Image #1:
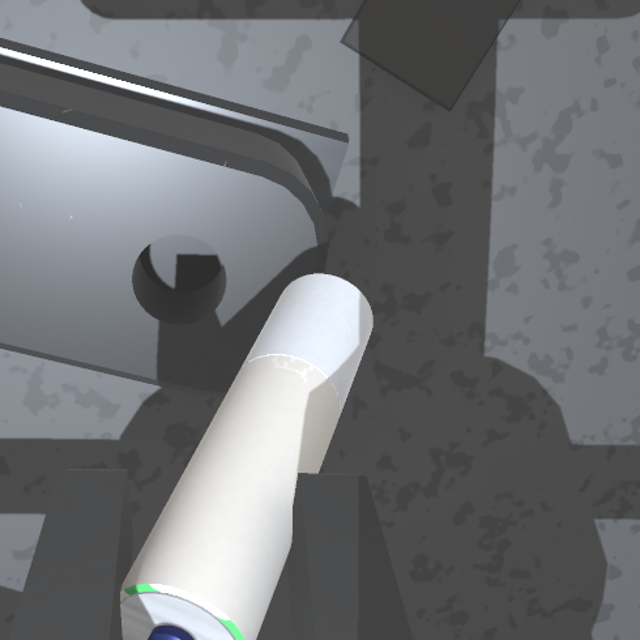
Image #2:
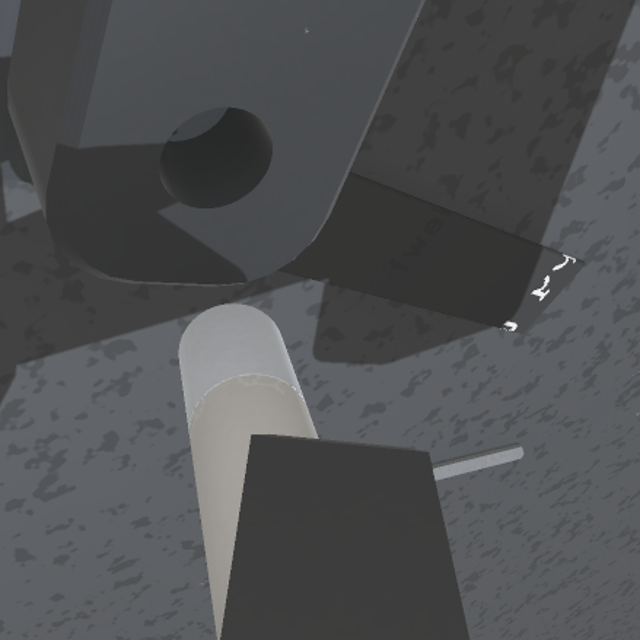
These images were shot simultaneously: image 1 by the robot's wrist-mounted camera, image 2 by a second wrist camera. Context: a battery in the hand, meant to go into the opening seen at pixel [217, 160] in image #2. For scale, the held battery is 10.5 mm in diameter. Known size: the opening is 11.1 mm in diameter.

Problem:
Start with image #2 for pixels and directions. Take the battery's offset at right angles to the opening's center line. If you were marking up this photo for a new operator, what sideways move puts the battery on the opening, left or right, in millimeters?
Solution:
Right, 7 mm
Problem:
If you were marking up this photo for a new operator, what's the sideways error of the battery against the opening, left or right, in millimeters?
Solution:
Left, 7 mm
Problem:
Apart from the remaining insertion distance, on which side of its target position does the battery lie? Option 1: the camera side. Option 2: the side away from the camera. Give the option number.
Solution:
2
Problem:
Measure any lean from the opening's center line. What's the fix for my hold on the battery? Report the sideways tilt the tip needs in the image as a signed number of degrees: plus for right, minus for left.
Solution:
-4°
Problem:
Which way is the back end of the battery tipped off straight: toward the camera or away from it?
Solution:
The back end is tipped toward the camera.
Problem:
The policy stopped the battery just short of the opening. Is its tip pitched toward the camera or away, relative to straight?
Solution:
Its tip is pitched away from the camera.
